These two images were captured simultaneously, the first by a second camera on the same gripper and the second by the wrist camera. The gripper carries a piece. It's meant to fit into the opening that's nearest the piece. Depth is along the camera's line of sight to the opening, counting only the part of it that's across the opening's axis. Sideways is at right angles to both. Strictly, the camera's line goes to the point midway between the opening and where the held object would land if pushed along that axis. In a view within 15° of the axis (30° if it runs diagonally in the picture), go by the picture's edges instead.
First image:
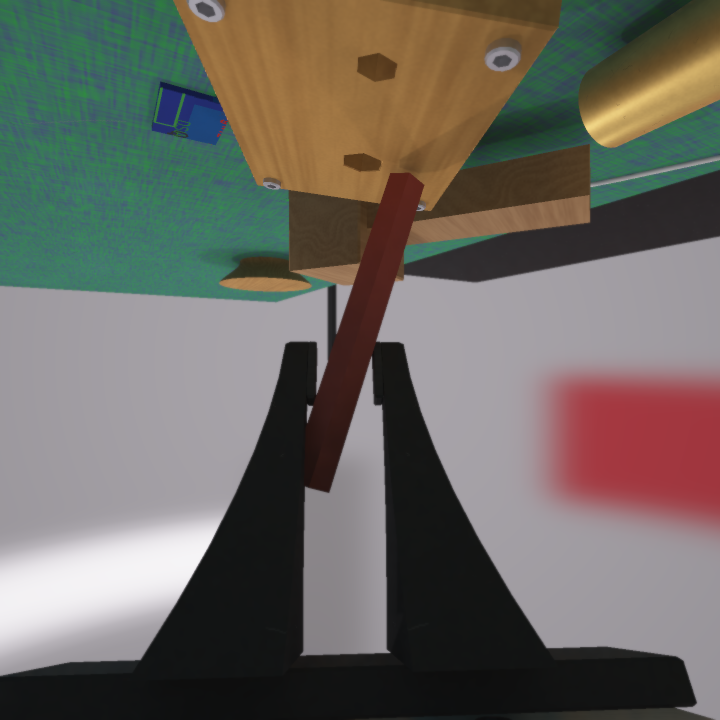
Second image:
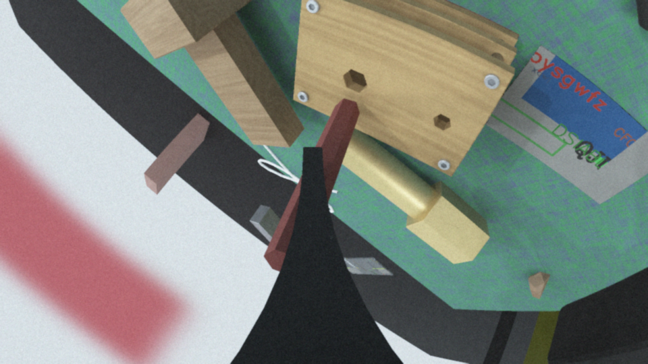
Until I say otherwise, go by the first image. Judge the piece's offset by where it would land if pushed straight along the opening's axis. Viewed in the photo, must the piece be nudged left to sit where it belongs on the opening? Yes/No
Yes
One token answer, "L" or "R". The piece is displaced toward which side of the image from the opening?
R
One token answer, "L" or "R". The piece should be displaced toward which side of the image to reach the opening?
L
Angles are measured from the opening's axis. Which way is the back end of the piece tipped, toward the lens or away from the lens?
Toward the lens
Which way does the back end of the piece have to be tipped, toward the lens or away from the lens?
Away from the lens
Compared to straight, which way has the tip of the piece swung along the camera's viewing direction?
Away from the camera
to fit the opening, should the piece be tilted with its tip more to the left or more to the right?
left
